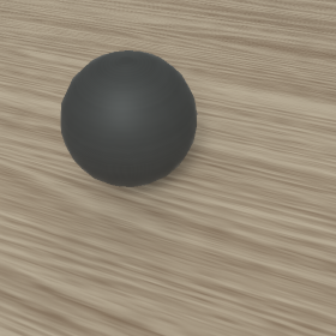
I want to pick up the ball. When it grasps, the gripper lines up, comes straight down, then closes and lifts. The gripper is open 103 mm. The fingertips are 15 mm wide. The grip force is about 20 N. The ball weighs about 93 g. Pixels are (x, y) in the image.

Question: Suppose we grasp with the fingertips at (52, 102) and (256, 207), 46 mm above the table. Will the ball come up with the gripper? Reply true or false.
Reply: false
